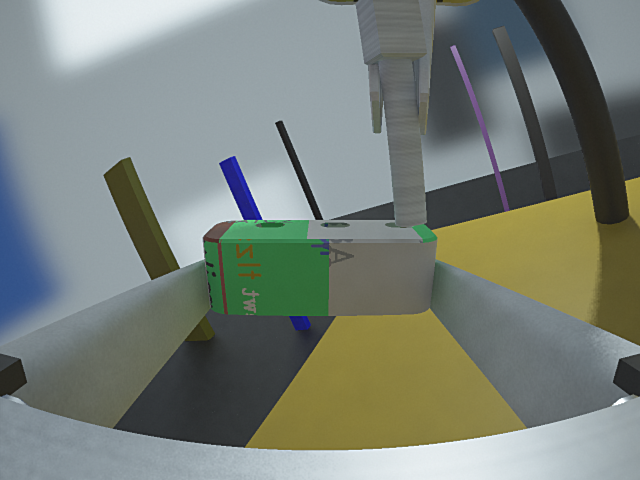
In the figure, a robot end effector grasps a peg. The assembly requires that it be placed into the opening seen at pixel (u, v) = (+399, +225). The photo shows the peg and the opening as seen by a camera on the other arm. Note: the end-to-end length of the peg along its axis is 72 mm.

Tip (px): (411, 223)
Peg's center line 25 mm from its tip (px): (404, 142)
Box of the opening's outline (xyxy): [384, 222, 413, 227]
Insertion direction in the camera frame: [0.00, 0.96, 0.28]
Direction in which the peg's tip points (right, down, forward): [0.12, 0.95, 0.28]
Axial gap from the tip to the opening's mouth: 6 mm
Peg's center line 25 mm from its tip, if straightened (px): (414, 141)
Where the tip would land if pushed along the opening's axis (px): (409, 242)

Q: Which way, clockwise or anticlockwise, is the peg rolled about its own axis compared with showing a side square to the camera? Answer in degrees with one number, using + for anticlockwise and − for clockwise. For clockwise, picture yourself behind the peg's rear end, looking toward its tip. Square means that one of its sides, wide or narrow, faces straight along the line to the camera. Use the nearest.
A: 24.8

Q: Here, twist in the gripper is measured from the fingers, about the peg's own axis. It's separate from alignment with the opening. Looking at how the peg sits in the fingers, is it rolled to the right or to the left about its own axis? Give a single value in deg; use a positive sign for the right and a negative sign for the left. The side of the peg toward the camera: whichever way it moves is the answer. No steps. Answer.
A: 24.4

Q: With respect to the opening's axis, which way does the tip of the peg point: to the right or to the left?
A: Right

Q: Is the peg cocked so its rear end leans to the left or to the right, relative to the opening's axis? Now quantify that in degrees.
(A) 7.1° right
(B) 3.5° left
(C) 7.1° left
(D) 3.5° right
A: C

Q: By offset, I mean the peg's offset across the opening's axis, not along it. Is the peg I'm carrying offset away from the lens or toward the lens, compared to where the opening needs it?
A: It's offset toward the lens.

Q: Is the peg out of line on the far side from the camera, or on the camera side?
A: On the camera side, 22 mm.

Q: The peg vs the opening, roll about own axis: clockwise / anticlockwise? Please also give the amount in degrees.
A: 11.9° anticlockwise

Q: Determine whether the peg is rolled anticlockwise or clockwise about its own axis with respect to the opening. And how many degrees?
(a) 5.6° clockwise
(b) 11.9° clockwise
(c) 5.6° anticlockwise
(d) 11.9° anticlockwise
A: d
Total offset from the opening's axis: 22 mm
